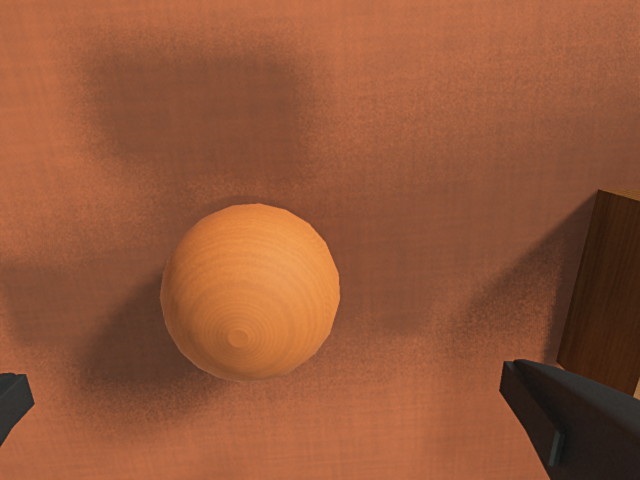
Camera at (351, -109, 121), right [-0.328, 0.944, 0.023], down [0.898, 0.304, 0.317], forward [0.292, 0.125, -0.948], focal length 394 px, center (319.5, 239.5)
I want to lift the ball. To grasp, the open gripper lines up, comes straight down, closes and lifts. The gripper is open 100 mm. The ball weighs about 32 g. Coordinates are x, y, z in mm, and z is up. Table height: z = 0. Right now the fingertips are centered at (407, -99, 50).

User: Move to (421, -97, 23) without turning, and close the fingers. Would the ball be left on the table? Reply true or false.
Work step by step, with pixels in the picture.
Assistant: Open fingertips: (95, 367) and (441, 358)
Their height above the table: 23 mm
Way in: clear.
The fingers overlap it by 13 mm from their tips.
They only catch its edge, so the first finger pushes it aside.
Answer: true

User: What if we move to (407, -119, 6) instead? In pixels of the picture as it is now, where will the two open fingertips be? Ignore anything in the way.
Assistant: (60, 275) and (379, 268)

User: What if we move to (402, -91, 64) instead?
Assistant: (30, 430) and (584, 413)

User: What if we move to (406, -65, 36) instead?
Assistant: (208, 382) and (594, 372)
